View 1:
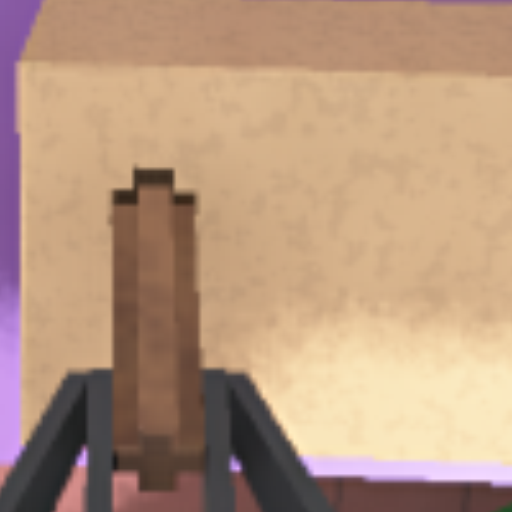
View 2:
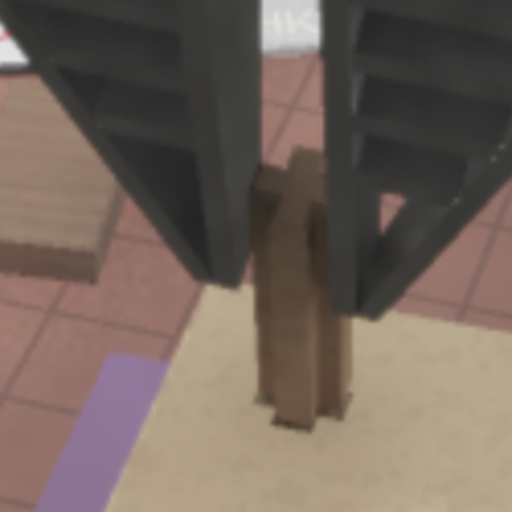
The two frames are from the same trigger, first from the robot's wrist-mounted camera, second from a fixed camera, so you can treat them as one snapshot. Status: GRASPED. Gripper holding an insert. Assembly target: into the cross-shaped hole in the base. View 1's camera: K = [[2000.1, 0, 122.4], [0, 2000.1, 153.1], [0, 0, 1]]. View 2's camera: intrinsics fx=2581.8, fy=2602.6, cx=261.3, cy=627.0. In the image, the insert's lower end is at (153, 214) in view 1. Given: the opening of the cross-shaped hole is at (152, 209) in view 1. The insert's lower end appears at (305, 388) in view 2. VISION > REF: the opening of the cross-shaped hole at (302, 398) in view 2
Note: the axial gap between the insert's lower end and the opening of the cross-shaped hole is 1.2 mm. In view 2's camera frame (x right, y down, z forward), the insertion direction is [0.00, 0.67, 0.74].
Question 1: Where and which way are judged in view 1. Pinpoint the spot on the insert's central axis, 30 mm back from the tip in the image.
(158, 456)
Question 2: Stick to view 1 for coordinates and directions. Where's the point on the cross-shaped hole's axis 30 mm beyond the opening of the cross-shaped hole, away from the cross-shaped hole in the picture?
(132, 346)
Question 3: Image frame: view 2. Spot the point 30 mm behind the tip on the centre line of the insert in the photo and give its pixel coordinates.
(301, 191)
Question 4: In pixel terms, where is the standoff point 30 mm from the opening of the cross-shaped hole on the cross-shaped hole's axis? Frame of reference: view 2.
(306, 105)
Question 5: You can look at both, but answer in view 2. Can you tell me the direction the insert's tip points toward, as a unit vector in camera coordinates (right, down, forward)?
[0.03, 0.40, 0.92]
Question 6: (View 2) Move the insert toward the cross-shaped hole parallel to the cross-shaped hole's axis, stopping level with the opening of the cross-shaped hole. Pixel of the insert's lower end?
(304, 398)
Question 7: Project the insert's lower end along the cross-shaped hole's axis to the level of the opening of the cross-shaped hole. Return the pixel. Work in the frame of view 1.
(154, 209)
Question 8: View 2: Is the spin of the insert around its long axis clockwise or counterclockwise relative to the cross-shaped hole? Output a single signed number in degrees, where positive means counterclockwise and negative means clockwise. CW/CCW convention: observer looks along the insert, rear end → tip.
0
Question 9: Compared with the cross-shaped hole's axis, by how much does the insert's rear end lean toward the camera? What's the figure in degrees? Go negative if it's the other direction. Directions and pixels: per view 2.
+19
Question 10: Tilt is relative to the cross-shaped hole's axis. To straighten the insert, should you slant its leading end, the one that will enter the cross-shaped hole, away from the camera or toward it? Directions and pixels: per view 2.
toward
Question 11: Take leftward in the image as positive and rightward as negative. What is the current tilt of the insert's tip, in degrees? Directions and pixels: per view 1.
6°
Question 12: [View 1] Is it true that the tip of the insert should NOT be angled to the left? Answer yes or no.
yes
